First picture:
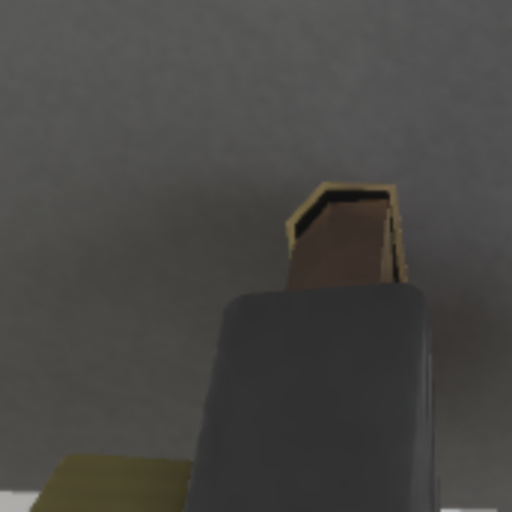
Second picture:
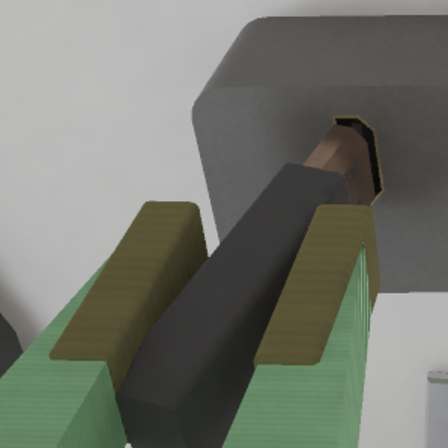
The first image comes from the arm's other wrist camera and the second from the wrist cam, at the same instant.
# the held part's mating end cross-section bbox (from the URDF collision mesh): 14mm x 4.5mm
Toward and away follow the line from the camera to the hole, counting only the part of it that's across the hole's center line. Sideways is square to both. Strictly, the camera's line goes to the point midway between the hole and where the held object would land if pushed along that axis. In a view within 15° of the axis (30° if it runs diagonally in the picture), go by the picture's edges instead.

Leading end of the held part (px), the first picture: [348, 325]
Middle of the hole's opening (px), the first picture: [354, 309]
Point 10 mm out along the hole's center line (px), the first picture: [284, 440]
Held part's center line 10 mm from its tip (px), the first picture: [333, 443]
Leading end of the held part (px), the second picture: [357, 166]
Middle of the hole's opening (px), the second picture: [359, 161]
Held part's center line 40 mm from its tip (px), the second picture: [177, 413]
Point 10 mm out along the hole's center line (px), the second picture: [341, 209]
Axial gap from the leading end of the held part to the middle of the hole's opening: 1.2 mm
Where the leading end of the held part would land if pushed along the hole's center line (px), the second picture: [359, 160]
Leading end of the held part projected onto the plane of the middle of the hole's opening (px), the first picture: [356, 310]

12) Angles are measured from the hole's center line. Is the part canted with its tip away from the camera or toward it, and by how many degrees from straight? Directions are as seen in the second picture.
Tip toward the camera, 10°

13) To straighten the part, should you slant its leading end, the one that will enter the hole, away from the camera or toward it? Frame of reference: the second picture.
away

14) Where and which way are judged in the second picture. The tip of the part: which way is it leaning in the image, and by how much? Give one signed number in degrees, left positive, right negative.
-12°

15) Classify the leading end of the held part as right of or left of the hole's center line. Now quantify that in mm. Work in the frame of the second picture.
Left, 0.1 mm

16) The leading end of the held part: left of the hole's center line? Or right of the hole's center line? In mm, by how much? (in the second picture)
Left, 0.1 mm
